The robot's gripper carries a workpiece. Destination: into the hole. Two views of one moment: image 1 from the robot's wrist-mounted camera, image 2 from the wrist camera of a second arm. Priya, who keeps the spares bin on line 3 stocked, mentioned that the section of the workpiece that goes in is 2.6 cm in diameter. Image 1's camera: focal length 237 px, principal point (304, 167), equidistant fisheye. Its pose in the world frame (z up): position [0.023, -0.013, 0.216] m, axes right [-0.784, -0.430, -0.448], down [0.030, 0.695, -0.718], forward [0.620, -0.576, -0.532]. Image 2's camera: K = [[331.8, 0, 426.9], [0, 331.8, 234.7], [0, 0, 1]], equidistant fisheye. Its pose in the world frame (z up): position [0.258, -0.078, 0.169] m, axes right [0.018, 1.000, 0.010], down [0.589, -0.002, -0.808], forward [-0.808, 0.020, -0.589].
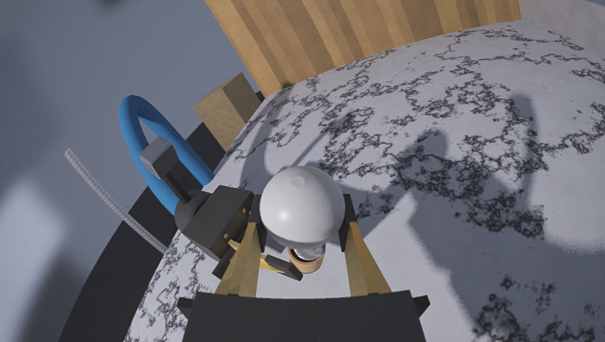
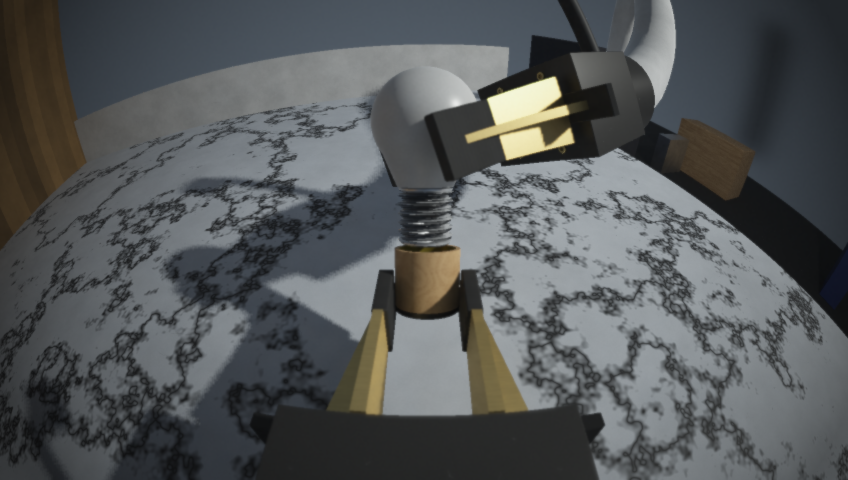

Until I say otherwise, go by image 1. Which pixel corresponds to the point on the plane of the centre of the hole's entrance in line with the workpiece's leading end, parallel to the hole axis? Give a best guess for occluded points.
(309, 246)
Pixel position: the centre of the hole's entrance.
(306, 246)
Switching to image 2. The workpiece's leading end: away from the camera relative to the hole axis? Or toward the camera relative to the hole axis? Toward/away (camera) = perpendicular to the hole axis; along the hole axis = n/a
away
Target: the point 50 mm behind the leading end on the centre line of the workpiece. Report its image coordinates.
(425, 134)
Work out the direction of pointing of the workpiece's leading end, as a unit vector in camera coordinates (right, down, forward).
[0.00, 0.98, 0.21]
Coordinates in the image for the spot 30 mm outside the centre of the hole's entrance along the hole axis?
(427, 183)
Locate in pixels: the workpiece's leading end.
(425, 241)
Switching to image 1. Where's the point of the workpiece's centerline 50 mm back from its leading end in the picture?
(303, 213)
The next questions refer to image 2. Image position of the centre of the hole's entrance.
(427, 247)
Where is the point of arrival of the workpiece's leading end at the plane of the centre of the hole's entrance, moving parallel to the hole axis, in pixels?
(425, 247)
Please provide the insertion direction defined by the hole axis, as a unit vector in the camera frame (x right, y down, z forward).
[0.00, 0.99, 0.10]
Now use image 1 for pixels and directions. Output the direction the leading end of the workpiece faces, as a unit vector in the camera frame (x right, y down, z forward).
[0.09, 0.67, 0.74]
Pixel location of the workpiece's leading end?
(309, 245)
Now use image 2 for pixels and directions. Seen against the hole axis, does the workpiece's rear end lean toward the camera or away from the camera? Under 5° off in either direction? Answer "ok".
toward
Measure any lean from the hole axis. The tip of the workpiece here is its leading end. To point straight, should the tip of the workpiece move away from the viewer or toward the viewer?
toward
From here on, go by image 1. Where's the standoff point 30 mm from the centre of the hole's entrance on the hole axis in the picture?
(307, 231)
